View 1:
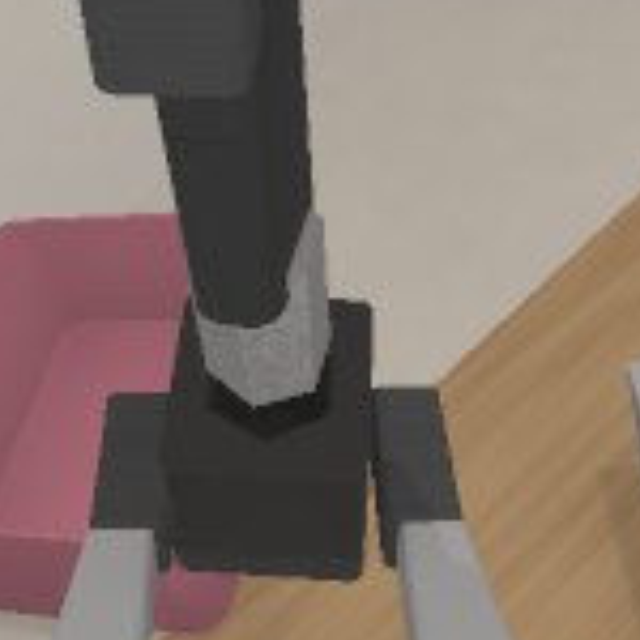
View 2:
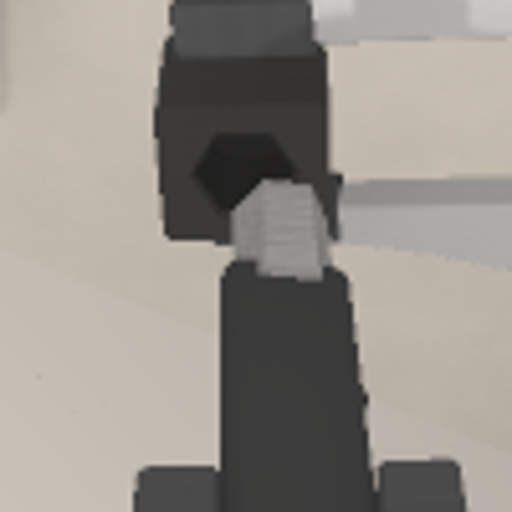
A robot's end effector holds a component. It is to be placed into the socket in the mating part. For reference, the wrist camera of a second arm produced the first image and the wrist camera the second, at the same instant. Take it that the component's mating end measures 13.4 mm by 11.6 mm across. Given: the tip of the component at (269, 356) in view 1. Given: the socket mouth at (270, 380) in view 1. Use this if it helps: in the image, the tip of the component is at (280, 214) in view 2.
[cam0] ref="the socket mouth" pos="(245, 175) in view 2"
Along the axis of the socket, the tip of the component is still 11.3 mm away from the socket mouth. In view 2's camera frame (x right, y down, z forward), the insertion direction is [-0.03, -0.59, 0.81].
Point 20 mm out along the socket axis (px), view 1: (264, 265)
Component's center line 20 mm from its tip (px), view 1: (252, 228)
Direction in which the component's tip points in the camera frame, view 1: [0.08, 0.68, 0.73]
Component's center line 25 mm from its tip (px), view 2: (287, 333)
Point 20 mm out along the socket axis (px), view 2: (243, 255)
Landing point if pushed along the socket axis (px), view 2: (279, 171)
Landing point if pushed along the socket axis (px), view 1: (272, 418)

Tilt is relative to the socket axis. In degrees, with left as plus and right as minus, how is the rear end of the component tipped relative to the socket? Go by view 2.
-2°

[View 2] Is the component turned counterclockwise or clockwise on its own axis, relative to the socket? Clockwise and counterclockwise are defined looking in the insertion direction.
Clockwise

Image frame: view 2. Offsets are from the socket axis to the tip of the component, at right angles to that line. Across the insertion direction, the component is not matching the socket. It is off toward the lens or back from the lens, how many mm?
Toward the lens, 0.8 mm.

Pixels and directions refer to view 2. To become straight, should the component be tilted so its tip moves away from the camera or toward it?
It should be tilted so its tip moves away from the camera.

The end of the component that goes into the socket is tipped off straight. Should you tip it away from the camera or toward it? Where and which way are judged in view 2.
away
